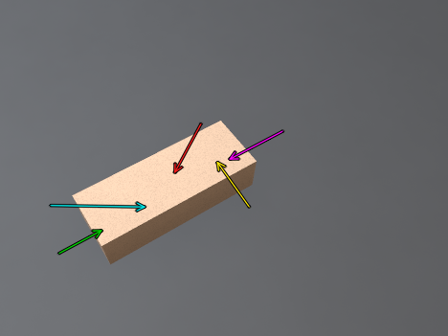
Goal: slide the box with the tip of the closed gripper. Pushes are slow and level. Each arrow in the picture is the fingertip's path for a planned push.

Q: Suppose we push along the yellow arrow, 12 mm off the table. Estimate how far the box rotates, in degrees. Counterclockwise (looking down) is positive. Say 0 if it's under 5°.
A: 29
